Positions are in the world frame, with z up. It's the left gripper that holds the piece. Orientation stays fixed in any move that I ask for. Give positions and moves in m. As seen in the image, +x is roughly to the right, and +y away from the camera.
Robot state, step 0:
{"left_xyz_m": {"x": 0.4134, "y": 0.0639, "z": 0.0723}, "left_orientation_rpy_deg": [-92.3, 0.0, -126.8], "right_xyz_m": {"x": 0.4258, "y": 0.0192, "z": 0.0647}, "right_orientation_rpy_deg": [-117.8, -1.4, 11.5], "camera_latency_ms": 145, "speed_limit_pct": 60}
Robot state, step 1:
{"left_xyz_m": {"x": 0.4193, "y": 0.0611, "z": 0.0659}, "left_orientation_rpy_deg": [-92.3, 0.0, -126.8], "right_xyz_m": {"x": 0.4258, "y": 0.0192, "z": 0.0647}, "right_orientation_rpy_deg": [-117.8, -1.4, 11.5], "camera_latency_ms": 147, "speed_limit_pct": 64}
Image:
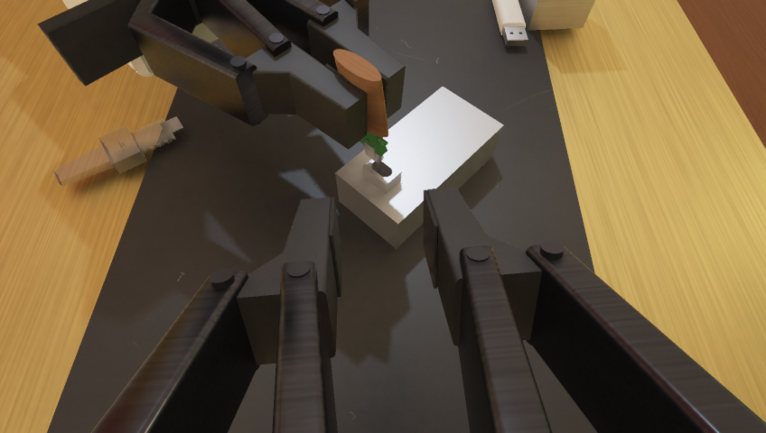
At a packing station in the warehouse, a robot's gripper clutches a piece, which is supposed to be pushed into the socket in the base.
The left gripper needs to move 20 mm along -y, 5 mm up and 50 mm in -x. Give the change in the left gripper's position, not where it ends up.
{"x": -0.0500, "y": -0.0200, "z": 0.0050}
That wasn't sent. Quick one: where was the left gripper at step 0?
{"x": 0.4134, "y": 0.0639, "z": 0.0723}
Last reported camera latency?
147 ms
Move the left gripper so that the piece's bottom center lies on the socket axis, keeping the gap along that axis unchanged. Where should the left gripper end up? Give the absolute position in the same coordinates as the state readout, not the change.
{"x": 0.4226, "y": 0.0585, "z": 0.0659}
